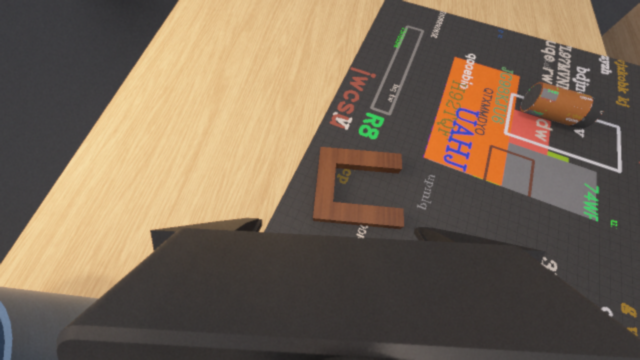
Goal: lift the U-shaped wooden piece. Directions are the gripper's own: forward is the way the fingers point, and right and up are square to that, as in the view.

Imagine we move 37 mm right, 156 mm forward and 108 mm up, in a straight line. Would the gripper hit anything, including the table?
No.

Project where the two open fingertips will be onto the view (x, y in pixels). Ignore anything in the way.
[331, 62] and [416, 66]

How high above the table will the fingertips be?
43 mm

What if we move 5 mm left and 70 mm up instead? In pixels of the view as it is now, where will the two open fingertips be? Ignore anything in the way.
[250, 95] and [426, 104]

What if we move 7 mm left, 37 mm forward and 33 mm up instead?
[264, 154] and [392, 160]
